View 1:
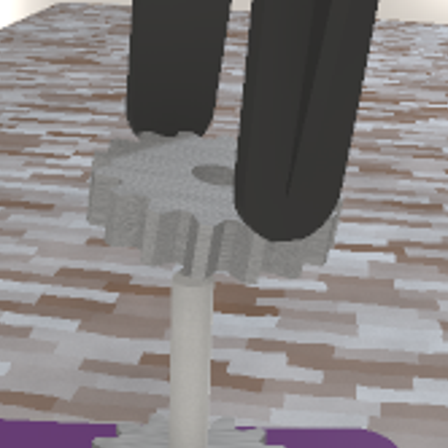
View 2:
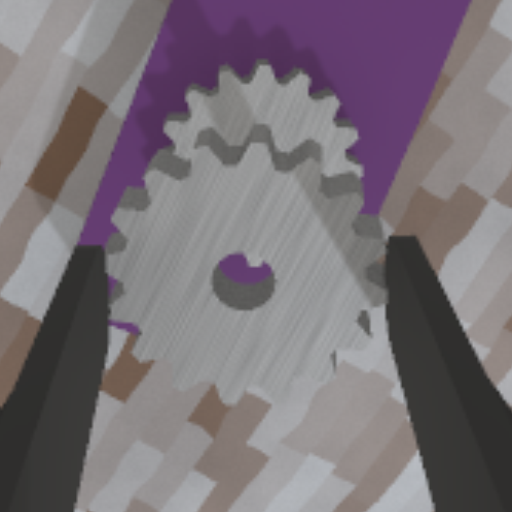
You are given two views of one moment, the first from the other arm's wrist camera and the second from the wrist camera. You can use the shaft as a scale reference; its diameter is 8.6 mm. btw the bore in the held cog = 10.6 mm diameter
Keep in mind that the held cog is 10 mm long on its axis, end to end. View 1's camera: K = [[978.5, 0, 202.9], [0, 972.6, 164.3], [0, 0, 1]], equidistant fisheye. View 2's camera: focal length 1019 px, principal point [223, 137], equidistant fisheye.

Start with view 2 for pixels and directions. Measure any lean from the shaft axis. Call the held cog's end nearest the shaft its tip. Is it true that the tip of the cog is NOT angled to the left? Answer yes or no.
yes

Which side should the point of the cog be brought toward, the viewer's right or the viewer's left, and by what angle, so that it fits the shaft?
The viewer's left, 7°

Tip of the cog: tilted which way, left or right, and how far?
7° to the right

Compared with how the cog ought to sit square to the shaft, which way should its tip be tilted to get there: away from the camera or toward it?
Away from the camera

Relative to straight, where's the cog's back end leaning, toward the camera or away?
It's leaning away from the camera.

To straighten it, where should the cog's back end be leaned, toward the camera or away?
It should be leaned toward the camera.

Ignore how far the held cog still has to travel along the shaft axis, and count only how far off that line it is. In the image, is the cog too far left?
Yes

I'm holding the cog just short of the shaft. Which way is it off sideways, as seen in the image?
Left.

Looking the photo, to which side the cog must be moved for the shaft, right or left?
Right
